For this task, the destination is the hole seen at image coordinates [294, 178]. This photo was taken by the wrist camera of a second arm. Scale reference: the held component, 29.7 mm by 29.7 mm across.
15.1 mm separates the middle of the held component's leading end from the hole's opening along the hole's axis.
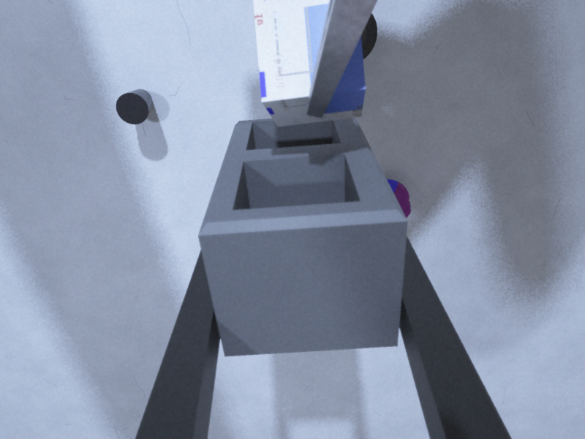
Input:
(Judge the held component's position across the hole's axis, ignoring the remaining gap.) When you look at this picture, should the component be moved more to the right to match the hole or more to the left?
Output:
left
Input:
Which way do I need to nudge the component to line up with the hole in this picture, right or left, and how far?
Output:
Left, 8 mm
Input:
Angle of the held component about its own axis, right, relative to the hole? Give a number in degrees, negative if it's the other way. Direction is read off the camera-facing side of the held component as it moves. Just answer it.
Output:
-6
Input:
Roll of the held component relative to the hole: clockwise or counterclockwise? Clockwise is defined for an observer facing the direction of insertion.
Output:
clockwise
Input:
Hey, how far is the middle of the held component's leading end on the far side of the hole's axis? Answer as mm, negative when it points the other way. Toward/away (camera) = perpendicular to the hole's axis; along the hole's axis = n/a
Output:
+18
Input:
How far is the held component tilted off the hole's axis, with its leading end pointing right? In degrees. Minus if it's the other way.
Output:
+2
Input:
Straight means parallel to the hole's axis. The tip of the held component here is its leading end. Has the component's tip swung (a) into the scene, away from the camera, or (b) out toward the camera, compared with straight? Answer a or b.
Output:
b
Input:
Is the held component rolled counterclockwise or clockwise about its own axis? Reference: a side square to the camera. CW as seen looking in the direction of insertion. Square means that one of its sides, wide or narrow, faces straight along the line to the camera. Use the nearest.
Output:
clockwise
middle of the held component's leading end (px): (316, 110)
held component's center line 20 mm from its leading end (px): (311, 48)
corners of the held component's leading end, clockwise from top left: (261, 102), (365, 89), (361, 117), (277, 126)
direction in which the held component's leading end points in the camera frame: [0.08, 1.00, -0.02]
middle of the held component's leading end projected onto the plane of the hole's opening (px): (318, 154)
